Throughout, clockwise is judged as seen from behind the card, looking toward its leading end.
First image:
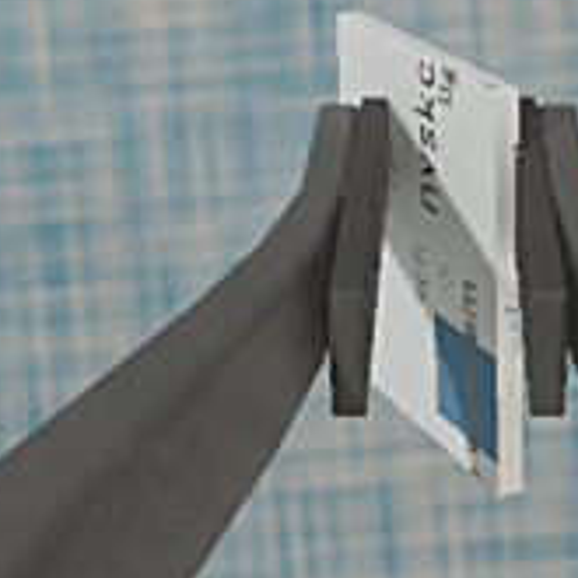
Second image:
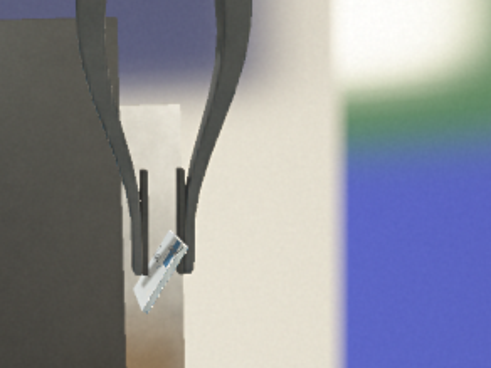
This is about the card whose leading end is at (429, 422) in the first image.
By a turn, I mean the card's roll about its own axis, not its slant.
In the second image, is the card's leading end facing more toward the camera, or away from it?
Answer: Toward

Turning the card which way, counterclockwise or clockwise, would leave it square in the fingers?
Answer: Clockwise
